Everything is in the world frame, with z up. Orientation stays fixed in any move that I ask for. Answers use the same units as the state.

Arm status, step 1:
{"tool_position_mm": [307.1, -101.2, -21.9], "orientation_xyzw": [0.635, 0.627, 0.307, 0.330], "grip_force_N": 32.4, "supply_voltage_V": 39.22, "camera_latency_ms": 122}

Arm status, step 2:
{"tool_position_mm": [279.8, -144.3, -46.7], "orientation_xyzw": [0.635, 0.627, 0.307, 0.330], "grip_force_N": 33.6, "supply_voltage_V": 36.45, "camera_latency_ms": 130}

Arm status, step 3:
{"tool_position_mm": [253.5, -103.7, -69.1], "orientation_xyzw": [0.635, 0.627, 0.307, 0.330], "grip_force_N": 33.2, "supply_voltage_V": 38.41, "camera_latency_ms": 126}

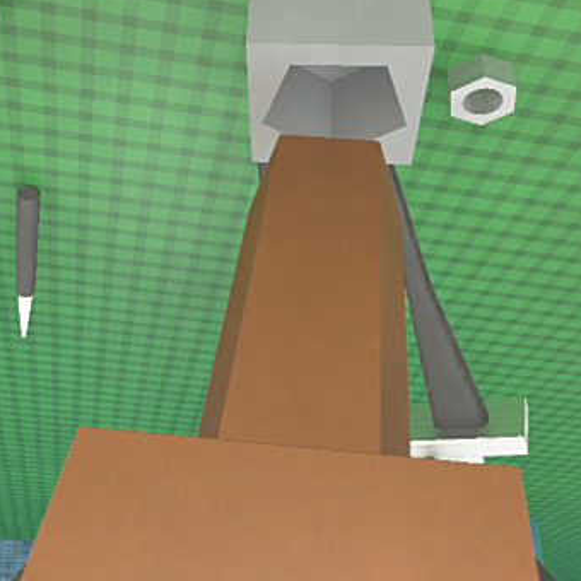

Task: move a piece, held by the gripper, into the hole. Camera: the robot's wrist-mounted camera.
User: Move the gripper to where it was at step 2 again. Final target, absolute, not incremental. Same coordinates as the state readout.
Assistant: [279.8, -144.3, -46.7]

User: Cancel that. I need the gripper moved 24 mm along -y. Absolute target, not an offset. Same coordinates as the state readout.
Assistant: [253.5, -127.7, -69.1]
